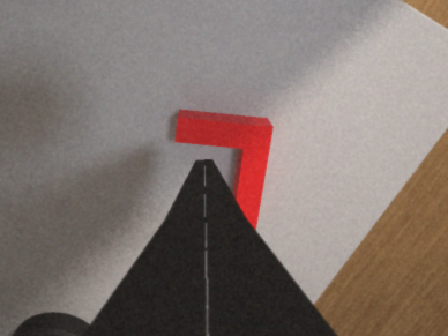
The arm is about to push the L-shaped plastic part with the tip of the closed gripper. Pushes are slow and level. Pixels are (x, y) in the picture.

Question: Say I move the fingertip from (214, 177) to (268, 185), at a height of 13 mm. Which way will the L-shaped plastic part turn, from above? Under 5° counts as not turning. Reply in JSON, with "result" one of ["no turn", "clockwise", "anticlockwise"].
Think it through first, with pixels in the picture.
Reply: In the picture, it goes mostly right.
The center of mass is at (235, 157).
The push's line passes below the center of mass.
Pushing right, below the center of mass, turns it counterclockwise.
Answer: {"result": "anticlockwise"}
